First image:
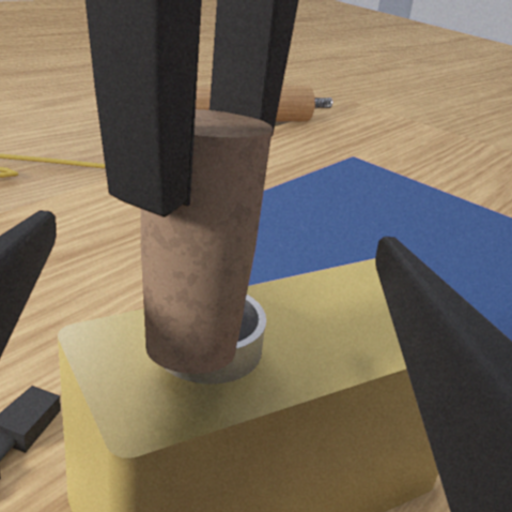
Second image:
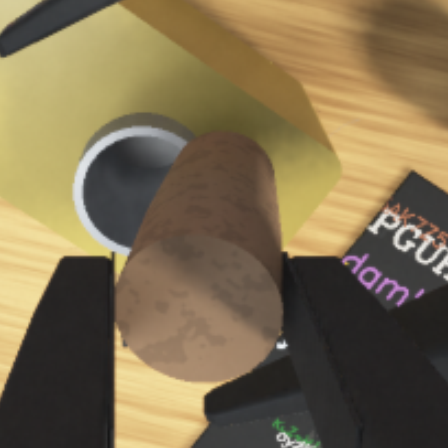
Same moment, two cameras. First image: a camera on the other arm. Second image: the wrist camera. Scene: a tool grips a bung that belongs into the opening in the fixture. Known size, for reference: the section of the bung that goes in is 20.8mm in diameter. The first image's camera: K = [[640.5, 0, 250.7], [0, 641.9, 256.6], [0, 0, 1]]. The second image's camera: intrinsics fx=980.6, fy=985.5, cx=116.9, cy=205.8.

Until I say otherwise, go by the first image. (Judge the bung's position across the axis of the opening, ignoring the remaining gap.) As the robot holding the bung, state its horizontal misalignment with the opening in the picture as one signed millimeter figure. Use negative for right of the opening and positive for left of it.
+3.4 mm
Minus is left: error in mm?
-3.4 mm
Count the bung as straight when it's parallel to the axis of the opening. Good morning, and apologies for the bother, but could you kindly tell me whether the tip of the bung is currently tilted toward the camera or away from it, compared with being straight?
Toward
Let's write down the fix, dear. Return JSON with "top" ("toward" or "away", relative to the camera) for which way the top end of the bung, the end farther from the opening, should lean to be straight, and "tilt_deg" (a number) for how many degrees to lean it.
{"top": "toward", "tilt_deg": 7.8}
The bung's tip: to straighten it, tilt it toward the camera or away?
Away, by 7.8°.
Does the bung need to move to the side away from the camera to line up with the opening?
Yes
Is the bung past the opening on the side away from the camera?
No
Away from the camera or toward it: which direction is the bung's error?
Toward the camera.
